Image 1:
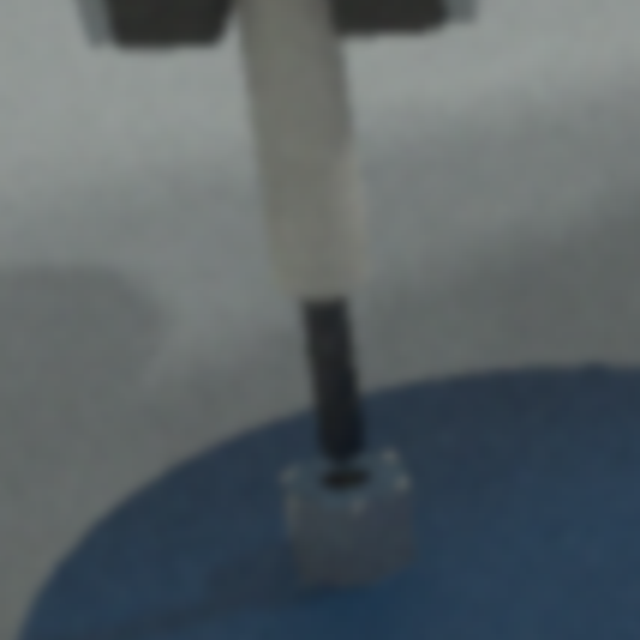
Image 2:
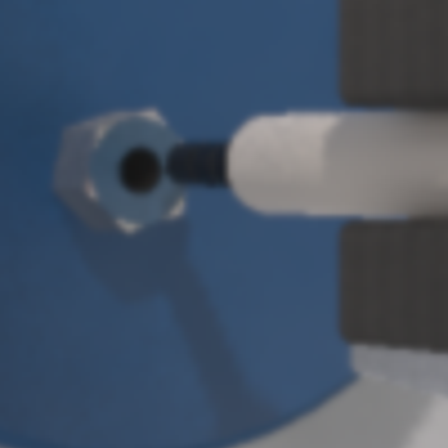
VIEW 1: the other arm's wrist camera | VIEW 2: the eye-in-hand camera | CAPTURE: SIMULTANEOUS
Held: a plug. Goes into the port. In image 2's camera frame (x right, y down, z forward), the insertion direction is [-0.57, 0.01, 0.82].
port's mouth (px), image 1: (344, 479)
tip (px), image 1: (344, 456)
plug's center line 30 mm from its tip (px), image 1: (294, 60)
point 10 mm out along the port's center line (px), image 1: (329, 356)
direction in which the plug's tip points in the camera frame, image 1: [0.08, 0.84, 0.53]
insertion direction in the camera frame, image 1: [0.08, 0.84, 0.53]
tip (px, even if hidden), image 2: (181, 164)
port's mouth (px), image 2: (140, 170)
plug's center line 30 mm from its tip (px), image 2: (389, 164)
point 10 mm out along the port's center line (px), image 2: (199, 171)
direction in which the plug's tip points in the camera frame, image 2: [-0.57, 0.01, 0.82]
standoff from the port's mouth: 3.0 mm
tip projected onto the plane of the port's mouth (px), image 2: (164, 164)
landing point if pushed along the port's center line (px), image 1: (348, 492)
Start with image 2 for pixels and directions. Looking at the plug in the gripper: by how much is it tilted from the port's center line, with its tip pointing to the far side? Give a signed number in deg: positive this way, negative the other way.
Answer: 0
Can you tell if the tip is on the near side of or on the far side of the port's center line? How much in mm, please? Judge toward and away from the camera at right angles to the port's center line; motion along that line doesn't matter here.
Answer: far side, 2.1 mm
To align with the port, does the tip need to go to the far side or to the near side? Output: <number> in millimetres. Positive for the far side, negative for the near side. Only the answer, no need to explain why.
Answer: -2.1
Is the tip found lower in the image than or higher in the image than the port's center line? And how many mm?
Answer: higher, 0.5 mm
